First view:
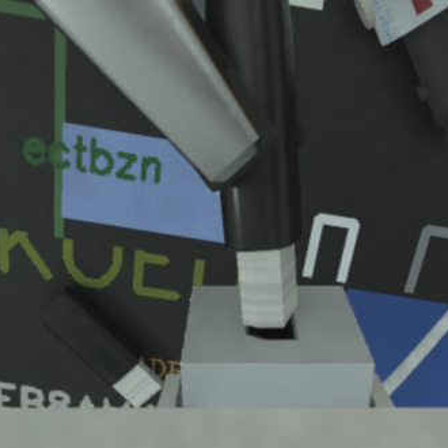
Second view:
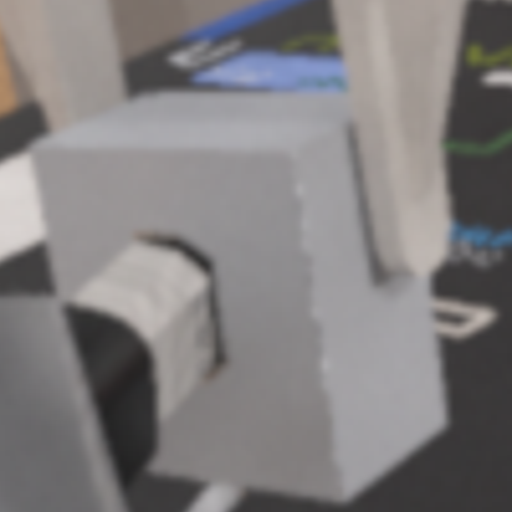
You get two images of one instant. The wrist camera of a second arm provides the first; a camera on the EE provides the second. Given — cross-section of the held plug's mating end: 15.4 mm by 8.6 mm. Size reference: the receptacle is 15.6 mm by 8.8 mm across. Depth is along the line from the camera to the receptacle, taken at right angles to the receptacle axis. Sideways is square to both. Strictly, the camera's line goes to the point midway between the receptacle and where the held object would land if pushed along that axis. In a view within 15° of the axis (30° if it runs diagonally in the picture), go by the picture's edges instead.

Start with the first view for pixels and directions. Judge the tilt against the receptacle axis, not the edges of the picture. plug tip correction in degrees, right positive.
-6
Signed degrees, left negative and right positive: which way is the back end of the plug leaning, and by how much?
-6°
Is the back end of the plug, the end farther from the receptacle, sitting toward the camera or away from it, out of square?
Away from it
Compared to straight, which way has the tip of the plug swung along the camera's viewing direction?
Toward the camera
